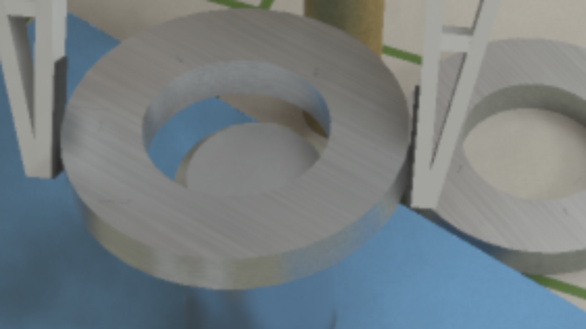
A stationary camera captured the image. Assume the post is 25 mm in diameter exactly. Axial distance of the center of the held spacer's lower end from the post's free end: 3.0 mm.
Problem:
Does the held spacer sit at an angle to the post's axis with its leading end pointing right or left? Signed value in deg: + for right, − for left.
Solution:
2
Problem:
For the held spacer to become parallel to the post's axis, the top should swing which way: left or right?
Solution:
right
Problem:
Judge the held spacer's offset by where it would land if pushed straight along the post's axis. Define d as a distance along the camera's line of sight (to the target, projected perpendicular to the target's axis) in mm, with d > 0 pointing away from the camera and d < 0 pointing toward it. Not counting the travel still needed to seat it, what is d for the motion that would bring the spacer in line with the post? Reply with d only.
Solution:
-1.2
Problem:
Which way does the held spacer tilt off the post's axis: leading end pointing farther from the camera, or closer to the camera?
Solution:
closer
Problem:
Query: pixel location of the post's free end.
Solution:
(256, 176)
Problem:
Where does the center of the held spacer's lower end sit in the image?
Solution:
(239, 158)
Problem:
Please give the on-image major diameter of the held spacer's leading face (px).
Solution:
343 px
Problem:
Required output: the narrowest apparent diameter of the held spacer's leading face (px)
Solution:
247 px
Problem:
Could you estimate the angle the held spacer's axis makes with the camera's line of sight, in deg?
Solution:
43°
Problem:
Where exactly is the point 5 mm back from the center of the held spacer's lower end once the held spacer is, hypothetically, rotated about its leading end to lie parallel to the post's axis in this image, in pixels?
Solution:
(238, 137)
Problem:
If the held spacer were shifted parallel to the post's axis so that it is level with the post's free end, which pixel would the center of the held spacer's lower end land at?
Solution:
(240, 171)
